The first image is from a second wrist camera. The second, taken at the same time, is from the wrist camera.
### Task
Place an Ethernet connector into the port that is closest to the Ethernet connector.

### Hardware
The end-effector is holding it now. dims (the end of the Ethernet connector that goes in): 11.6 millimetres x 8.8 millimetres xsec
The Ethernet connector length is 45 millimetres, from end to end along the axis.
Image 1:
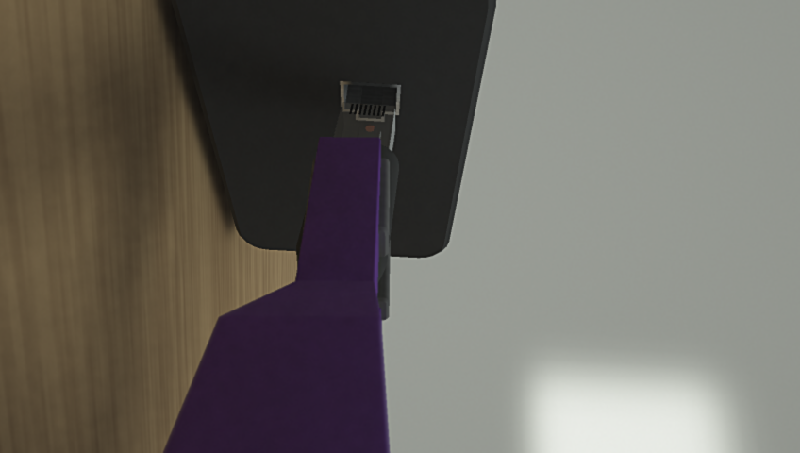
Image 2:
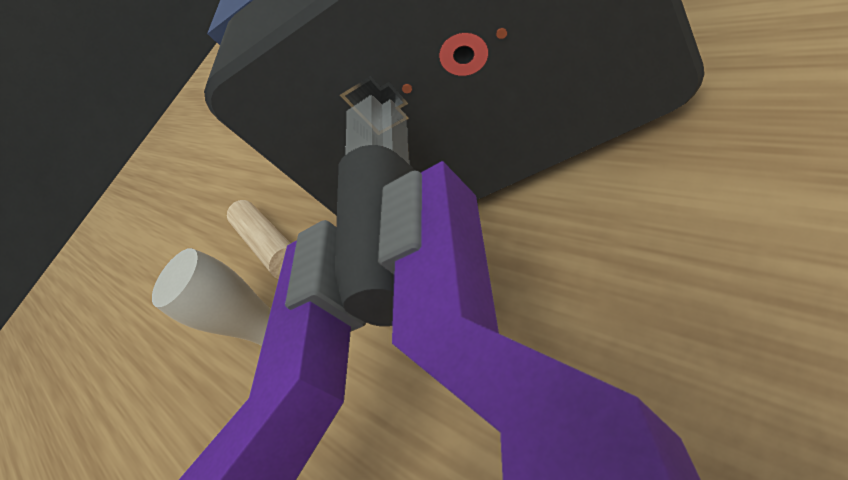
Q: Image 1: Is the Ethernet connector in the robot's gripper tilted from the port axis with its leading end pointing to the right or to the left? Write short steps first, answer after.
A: Leading end at (369, 115)
10 mm back along its center line: (363, 145)
If it were straight, that would be at (366, 145)
The difference has a component of 2.9 px to the left
At about 4.78 px/mm, that's 2.9 / 4.78 = 0.6 mm
Its tail end leans asin(0.6 / 10) = 3° that way, so its leading end points to the right
So: Right
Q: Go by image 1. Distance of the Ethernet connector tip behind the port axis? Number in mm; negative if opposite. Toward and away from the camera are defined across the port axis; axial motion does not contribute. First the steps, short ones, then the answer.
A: Image 1: leading end at (369, 115), port at (370, 98)
Image 2: leading end at (377, 118), port at (374, 106)
Let g be the gap along the axis, d the offset away from image 1's camera, and s the offset to the right in image 1
s ≈ 0.2 mm
In image 1 it looks 3.7 mm out along the axis: 0.6 g + 0.8 d = 3.7
In image 2 it looks 2.4 mm out along the axis: 0.62 g - 0.46 d - 0.63 s = 2.4
Solving: g = 4.8 mm, d = 1.0 mm
So: 1.0
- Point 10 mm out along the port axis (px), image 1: (367, 127)
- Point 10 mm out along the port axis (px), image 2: (373, 138)
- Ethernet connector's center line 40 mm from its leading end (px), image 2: (380, 282)
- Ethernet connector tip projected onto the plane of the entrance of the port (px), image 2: (378, 104)
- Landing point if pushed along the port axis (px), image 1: (370, 102)
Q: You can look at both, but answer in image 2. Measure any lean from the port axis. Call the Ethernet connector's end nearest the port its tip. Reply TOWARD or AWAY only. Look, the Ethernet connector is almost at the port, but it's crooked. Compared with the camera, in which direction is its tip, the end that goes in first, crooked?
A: TOWARD
